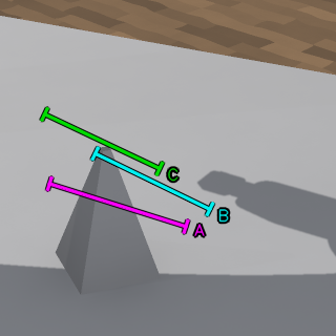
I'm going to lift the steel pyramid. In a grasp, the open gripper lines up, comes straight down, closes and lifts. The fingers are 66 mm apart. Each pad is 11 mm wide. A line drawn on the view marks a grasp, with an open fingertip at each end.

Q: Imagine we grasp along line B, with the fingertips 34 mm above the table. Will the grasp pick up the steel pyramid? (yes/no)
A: no
